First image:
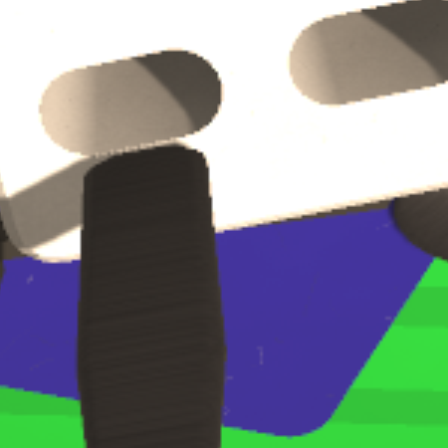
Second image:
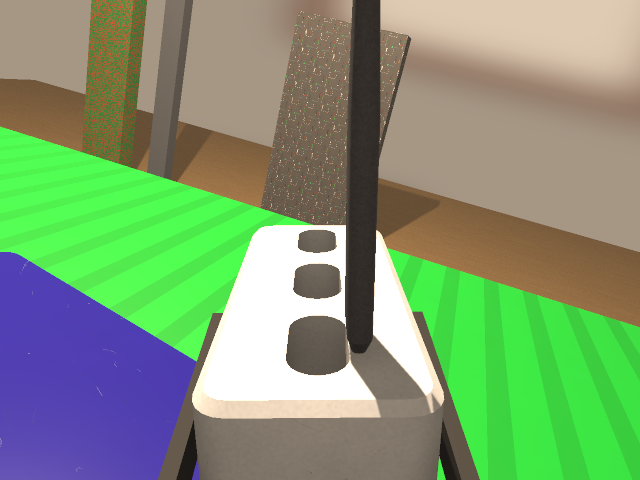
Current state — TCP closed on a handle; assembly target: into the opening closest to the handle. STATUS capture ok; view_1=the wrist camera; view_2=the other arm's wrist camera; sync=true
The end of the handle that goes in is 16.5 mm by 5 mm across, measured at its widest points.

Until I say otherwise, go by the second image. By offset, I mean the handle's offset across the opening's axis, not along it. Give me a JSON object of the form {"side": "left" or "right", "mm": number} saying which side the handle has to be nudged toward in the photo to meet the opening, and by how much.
{"side": "left", "mm": 8}
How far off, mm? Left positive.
-8 mm
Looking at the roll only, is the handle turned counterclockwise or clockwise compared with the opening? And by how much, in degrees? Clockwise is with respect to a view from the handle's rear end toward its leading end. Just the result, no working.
Clockwise, 1°
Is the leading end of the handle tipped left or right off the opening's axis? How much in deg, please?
0°
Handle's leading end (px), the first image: [145, 159]
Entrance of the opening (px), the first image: [130, 103]
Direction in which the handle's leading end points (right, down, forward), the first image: [-0.03, -0.57, 0.82]
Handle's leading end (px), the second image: [357, 341]
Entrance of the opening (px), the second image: [317, 342]
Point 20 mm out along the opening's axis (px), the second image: [317, 251]
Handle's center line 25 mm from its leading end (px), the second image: [360, 225]
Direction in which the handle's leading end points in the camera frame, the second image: [0.00, 0.95, 0.33]
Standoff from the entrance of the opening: 0 mm
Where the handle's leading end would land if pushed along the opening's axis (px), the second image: [357, 341]
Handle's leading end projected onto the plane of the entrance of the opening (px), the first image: [145, 158]
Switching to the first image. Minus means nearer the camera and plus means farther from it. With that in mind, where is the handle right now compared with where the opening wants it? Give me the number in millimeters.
+8 mm
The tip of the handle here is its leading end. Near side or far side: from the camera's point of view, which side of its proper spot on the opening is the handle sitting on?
Far side
